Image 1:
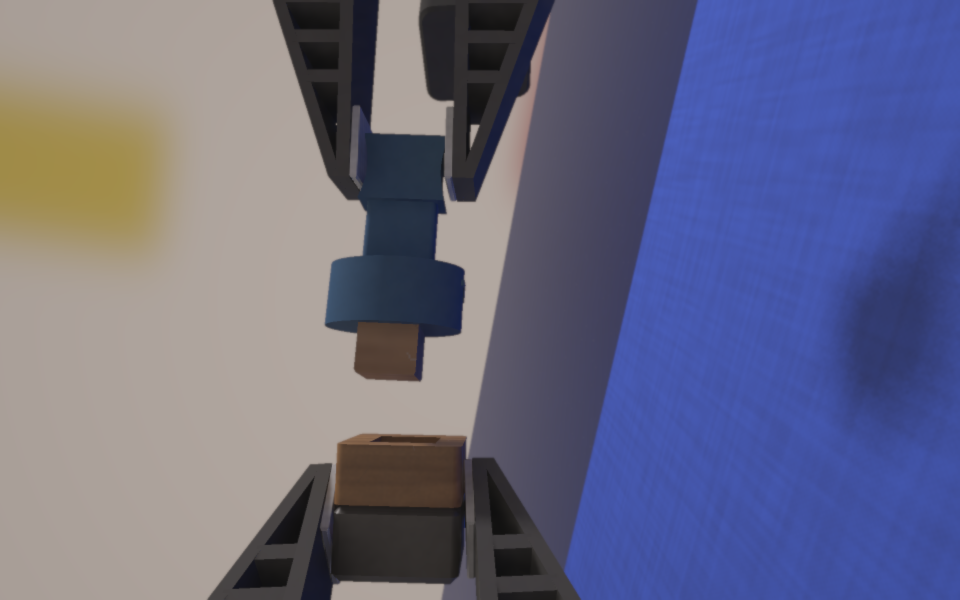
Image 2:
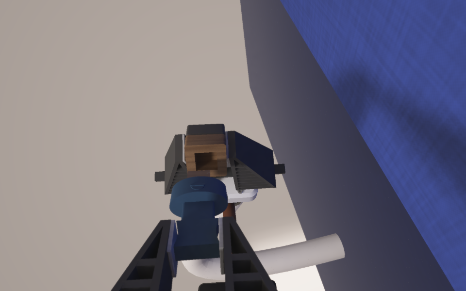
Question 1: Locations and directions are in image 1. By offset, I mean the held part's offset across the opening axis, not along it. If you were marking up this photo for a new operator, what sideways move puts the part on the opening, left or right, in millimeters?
Right, 4 mm

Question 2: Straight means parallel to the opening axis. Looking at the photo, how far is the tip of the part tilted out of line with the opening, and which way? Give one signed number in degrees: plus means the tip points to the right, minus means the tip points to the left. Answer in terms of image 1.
-2°

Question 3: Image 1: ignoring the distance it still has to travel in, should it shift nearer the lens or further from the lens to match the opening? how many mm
further from the lens, 2 mm

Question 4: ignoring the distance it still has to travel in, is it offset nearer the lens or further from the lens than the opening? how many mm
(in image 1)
nearer the lens, 2 mm

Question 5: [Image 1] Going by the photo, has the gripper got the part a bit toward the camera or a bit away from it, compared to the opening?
A bit toward the camera, 2 mm.

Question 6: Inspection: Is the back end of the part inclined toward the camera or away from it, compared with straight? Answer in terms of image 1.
The back end is inclined 7° away from the camera.

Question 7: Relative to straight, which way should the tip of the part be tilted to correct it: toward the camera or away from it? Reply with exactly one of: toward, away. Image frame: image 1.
away

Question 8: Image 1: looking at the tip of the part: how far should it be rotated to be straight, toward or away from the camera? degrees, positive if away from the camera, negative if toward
+7°
